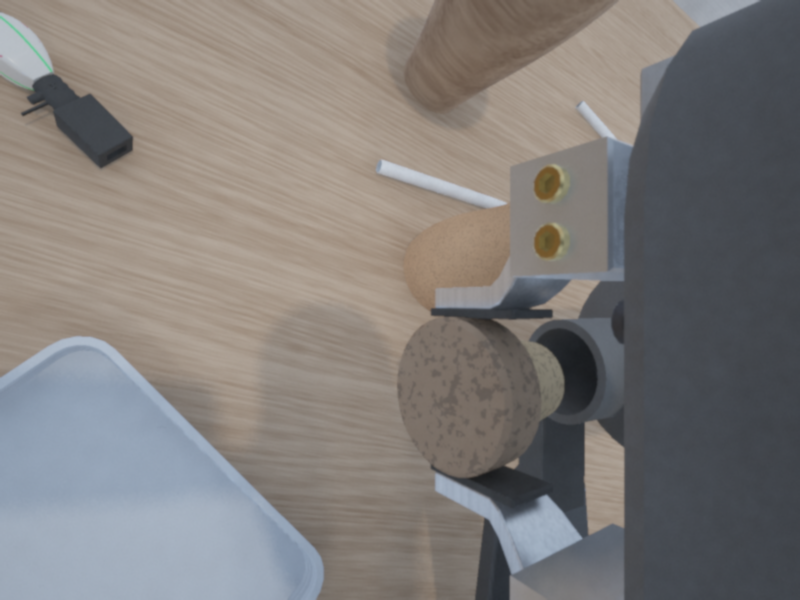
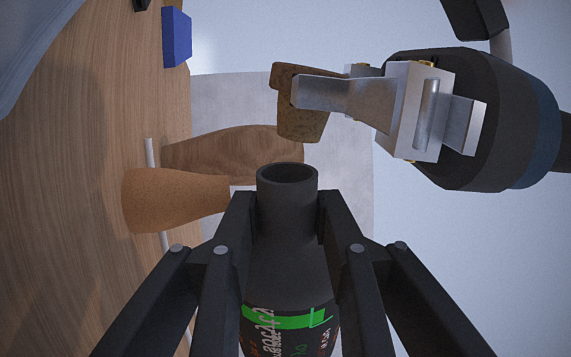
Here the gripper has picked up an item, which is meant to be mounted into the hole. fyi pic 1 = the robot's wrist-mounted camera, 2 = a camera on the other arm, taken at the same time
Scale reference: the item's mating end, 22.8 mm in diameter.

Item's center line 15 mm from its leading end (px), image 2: [305, 102]
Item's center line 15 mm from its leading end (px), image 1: [489, 387]
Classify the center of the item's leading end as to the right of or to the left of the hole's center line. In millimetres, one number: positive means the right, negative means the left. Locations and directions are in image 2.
5
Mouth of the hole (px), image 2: [286, 172]
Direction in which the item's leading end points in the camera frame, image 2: [-0.18, 0.90, 0.39]
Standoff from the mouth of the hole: 16 mm
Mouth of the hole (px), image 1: [560, 371]
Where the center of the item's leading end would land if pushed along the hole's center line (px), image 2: [297, 172]
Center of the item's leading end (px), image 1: [529, 379]
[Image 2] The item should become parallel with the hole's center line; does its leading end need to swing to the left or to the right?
Right
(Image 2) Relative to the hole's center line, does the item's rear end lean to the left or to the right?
Right
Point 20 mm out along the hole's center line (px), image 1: [504, 377]
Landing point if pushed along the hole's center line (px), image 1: [575, 374]
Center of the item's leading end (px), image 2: [298, 136]
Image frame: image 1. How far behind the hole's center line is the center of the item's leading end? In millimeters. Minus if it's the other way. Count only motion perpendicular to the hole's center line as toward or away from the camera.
-5
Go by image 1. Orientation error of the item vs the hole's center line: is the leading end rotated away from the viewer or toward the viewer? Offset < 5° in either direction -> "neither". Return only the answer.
Away
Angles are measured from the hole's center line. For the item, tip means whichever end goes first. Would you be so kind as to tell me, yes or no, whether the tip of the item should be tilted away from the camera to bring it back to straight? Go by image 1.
No
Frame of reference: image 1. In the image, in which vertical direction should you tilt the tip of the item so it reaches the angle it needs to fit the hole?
Down
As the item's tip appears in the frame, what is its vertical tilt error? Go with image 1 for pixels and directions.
Tip tilted up
